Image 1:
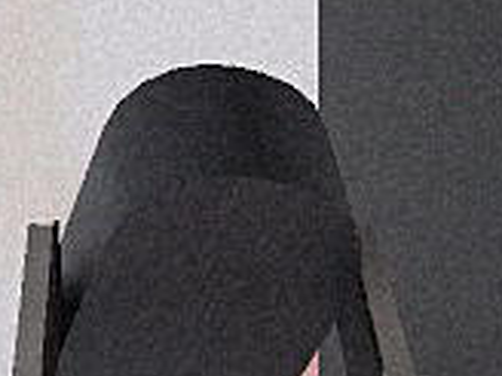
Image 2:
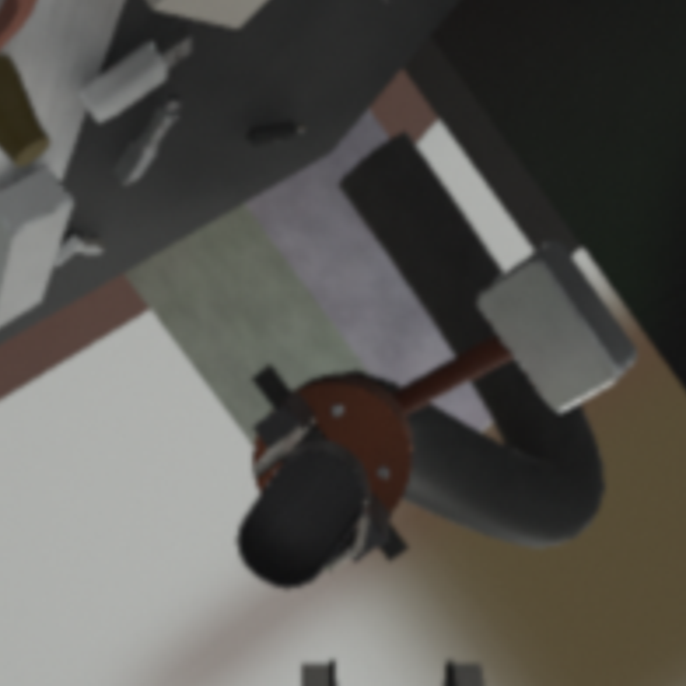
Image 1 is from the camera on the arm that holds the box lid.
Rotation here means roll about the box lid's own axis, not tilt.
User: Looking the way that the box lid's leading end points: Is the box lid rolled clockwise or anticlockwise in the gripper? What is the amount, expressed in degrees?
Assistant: clockwise, 17°

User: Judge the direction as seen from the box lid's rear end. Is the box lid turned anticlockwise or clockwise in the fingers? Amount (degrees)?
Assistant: clockwise, 17°

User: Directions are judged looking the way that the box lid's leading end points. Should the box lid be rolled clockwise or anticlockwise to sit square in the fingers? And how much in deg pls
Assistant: anticlockwise, 17°
